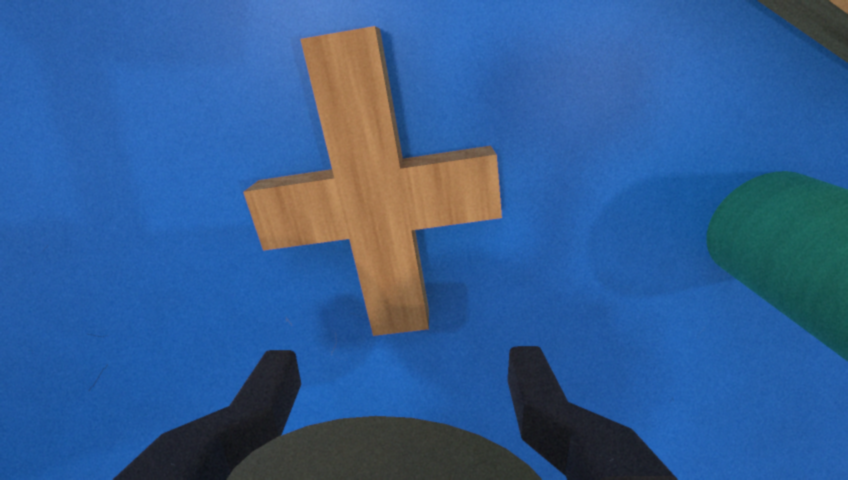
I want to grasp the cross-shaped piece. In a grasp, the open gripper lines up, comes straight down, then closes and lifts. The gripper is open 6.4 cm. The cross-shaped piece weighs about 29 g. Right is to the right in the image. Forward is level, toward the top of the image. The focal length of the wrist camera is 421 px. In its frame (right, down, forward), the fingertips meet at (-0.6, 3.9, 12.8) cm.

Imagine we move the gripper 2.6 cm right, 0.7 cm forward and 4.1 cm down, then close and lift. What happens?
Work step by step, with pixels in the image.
Open fingertips: (393, 284) and (559, 280)
Their height above the table: 0.2 cm
Way in: a finger hits the cross-shaped piece at (368, 281).
Answer: A finger hits the cross-shaped piece on the way in.

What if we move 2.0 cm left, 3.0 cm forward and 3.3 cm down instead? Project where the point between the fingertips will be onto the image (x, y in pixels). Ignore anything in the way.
(347, 233)

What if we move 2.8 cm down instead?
(407, 315)

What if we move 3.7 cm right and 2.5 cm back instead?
(515, 428)

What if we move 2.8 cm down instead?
(407, 315)

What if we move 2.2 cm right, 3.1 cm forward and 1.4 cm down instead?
(474, 255)

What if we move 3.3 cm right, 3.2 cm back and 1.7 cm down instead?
(495, 405)

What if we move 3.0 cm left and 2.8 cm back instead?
(314, 432)

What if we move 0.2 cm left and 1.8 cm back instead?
(398, 411)
